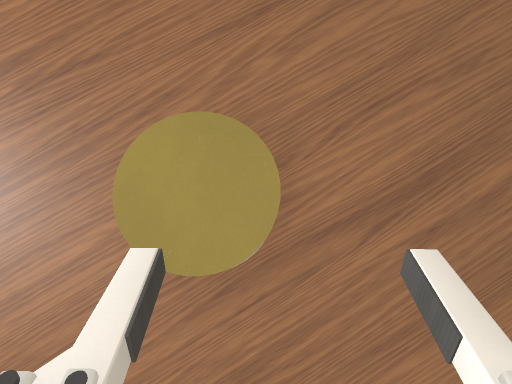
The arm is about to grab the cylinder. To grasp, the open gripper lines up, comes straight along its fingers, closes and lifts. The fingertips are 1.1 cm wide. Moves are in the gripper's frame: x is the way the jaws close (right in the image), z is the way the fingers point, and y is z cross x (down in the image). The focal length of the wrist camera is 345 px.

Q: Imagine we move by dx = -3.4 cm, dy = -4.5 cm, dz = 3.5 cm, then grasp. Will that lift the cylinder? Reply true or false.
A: false

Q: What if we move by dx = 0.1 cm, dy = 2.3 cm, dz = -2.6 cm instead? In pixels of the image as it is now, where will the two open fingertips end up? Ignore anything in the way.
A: [157, 368] and [420, 369]

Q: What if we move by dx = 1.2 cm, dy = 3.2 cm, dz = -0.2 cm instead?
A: [203, 327] and [417, 328]

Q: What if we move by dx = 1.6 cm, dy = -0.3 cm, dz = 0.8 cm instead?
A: [212, 239] and [441, 241]

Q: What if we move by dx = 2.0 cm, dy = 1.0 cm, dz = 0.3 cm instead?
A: [222, 276] and [446, 277]

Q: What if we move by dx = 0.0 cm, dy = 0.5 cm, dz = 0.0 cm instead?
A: [165, 270] and [399, 271]

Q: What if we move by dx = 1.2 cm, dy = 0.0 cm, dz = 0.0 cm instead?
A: [199, 260] and [437, 261]

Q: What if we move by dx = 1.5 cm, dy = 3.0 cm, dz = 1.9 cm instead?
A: [216, 284] and [406, 285]

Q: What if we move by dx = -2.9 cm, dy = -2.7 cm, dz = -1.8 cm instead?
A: [26, 224] and [339, 225]
